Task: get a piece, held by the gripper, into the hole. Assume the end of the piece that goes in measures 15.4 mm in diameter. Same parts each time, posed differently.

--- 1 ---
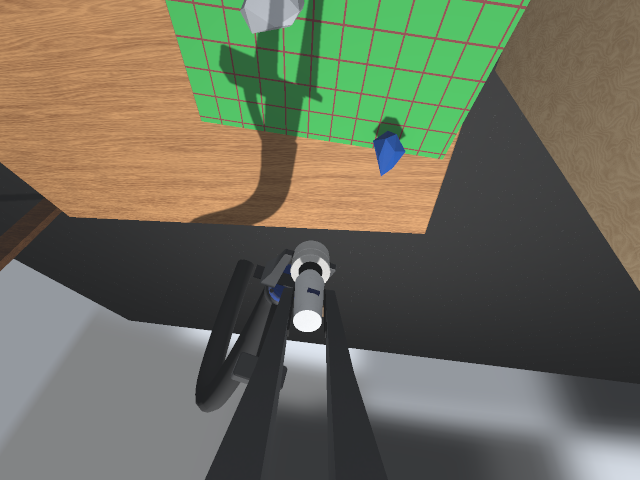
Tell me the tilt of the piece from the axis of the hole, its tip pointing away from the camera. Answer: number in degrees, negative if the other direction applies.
0

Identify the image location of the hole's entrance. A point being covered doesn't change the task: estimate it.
[310, 272]

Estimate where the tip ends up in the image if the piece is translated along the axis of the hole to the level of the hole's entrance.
[310, 272]

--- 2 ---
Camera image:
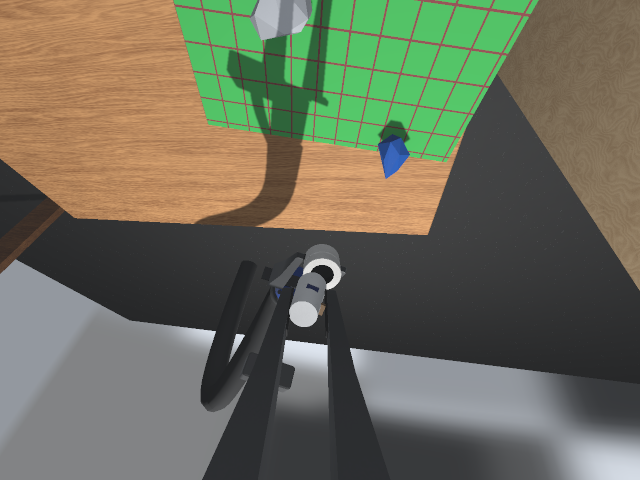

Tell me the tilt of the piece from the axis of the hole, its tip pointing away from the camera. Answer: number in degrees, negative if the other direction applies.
10

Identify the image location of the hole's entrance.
[322, 274]

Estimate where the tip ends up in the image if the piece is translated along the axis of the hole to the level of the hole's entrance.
[313, 273]

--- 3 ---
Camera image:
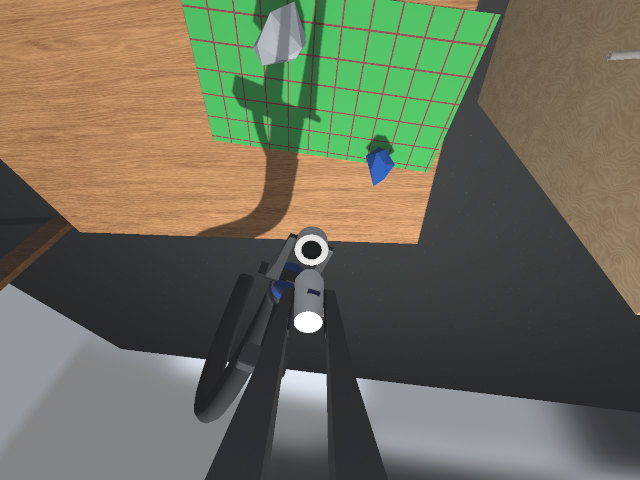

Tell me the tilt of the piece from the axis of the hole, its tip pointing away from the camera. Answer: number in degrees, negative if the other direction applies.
-7

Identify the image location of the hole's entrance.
[311, 250]

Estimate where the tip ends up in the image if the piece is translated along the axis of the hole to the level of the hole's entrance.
[311, 253]

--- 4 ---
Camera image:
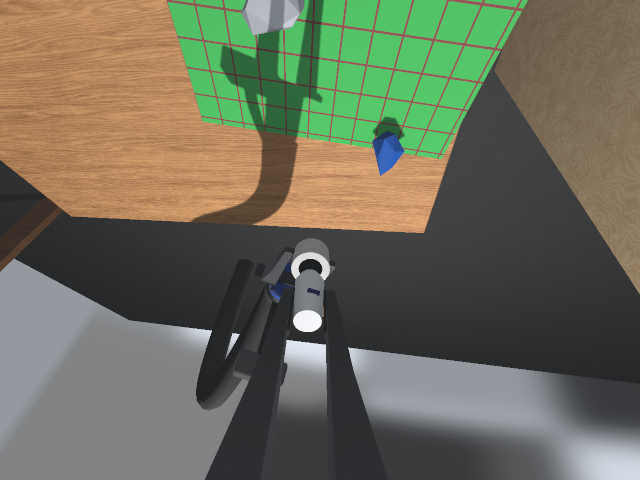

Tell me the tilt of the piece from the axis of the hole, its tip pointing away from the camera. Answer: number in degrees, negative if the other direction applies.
0

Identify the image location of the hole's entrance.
[310, 269]

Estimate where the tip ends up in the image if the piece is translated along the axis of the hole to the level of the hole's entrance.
[310, 269]

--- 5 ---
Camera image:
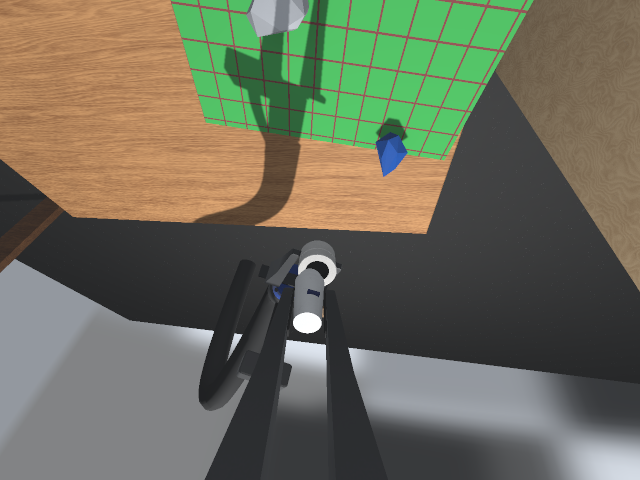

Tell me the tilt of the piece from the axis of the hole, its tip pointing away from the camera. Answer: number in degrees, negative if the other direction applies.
-3

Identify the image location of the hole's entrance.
[317, 271]

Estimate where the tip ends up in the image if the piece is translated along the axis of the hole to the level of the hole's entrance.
[310, 268]

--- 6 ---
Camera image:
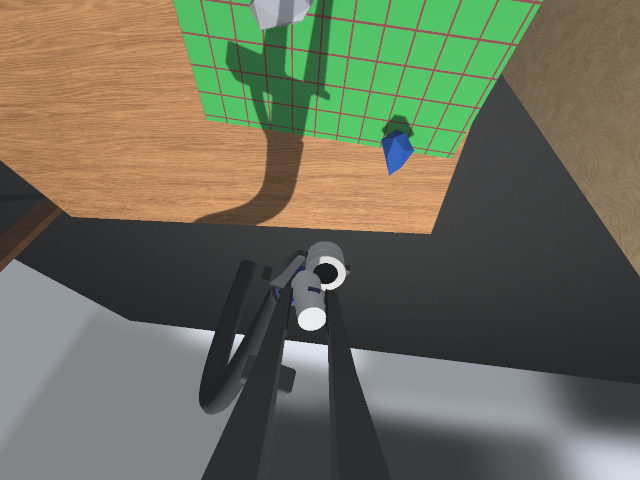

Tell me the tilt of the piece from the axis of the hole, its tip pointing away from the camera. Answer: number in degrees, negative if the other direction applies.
3

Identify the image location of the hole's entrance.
[325, 273]

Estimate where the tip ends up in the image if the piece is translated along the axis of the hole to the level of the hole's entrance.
[305, 277]

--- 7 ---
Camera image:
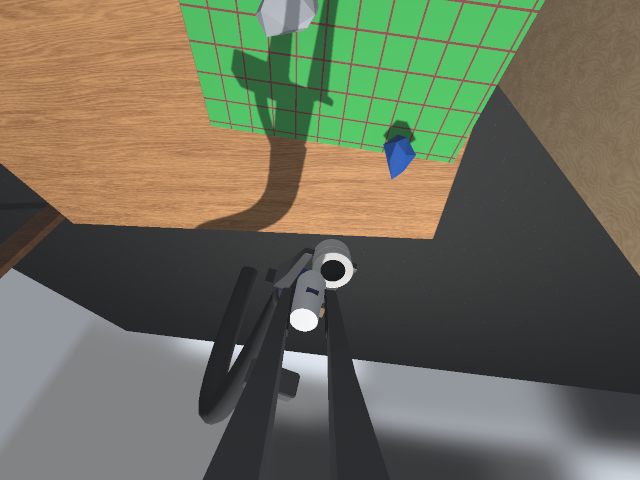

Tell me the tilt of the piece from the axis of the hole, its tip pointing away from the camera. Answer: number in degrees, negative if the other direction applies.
0

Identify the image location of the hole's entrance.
[332, 270]

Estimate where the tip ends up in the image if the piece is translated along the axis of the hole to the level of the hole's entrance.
[312, 277]
